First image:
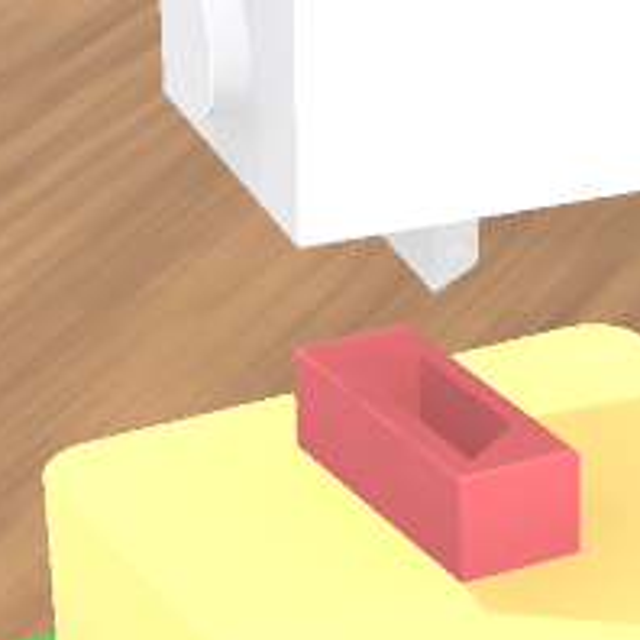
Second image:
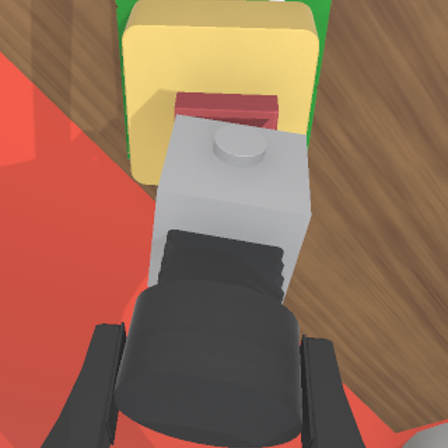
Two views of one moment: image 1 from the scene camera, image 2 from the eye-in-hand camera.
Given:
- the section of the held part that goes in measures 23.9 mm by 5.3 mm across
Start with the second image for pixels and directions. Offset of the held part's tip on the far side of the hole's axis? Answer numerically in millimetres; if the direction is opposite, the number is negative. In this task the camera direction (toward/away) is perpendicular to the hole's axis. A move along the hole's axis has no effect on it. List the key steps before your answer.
The second image: tip at [233, 153], hole at [225, 126]
The first image: tip at [411, 232], hole at [432, 396]
Let g be the gap along the axis, d the offset away from the second image's camera, and s the offset to the right in the second image
s ≈ 2.4 mm
In the second image it looks 7.7 mm out along the axis: 0.56 g + 0.83 d - 0.01 s = 7.7
In the first image it looks 13.7 mm out along the axis: 0.91 g + 0.2 d + 0.37 s = 13.7
Solving: g = 14.1 mm, d = -0.2 mm
So: -0.2
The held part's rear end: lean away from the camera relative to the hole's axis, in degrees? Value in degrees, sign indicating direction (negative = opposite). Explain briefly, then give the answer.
Tip at [233, 153]
50 mm back along its center line: [218, 295]
If it were straight, that would be at [231, 295]
The difference has a component of 0.2 px farther from the camera
At about 3.09 px/mm, that's 0.2 / 3.09 = 0.1 mm
Its rear end leans asin(0.1 / 50) = 0° that way
So: 0
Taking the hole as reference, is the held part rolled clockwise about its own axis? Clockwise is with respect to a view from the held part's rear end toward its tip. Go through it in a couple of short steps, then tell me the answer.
Across its tip, its midline runs from [195, 147] to [271, 160]
Matched to the hole, that would run from [195, 150] to [272, 156]
So it's rolled about 6° clockwise
So: yes
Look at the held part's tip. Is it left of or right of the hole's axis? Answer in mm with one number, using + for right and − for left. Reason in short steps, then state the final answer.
Tip at [233, 153], hole at [225, 126]
Gap along the axis ≈ 14.1 mm
Pushed straight in, it lands at [233, 125]
Its miss has a component of 8.2 px right
Scale that way ≈ 3.35 px/mm
Offset = 8.2 / 3.35 = 2.4 mm
So: 2.4
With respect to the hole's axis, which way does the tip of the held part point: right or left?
right
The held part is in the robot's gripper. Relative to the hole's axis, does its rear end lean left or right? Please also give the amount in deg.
left, 3°
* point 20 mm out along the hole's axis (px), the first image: [426, 174]
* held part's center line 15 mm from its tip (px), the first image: [411, 63]
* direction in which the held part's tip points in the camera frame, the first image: [0.00, 0.84, 0.54]
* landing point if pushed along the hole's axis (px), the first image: [415, 386]
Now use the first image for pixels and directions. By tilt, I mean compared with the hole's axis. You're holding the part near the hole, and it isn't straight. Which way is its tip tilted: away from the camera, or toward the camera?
away
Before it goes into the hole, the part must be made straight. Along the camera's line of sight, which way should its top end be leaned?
Away from the camera
